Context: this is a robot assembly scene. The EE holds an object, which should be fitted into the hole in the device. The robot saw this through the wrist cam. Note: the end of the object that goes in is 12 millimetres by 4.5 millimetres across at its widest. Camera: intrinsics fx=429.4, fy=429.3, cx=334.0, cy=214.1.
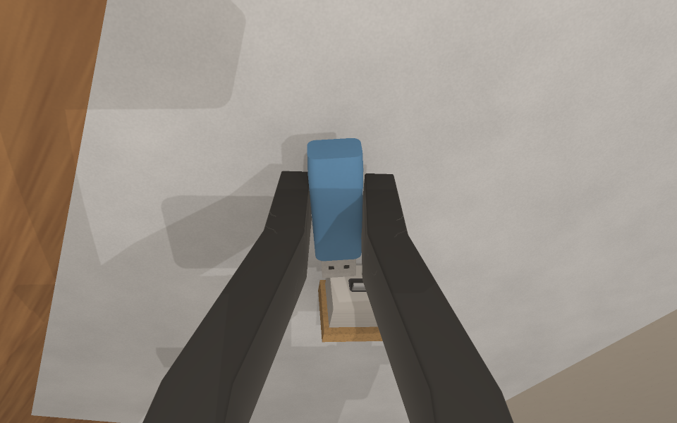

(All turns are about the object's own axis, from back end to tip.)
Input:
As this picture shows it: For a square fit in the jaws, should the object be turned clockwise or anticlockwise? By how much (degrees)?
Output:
Clockwise, 4.7°
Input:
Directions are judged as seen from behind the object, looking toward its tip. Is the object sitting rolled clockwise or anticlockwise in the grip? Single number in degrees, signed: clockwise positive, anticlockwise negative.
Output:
-4.7
